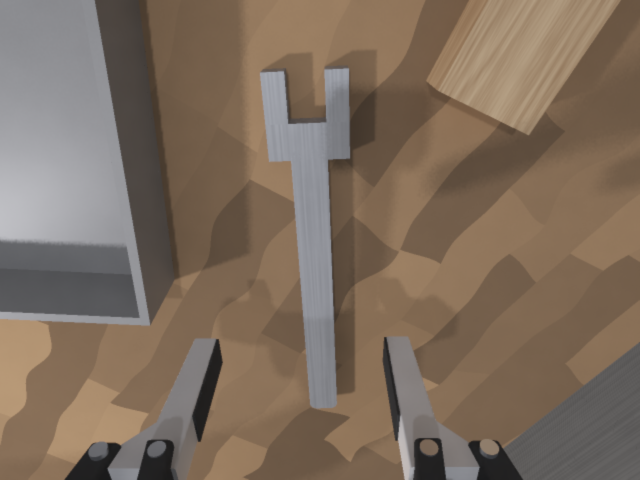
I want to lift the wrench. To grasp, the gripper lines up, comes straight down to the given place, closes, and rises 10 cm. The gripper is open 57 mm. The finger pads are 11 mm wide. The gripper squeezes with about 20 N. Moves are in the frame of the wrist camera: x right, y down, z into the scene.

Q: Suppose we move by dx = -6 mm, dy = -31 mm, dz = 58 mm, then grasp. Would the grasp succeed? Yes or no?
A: Yes

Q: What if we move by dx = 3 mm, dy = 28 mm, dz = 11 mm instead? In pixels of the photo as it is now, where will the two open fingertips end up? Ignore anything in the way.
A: [235, 417] and [386, 416]

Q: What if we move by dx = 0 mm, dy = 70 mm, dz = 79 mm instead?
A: [254, 445] and [361, 445]

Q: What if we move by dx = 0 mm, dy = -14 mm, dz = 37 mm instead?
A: [240, 297] and [370, 296]

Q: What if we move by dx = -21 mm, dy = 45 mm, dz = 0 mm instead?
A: [160, 479] and [322, 478]

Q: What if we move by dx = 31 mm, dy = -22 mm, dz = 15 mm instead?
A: [310, 283] and [459, 281]

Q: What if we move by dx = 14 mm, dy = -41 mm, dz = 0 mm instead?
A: [262, 234] and [424, 231]
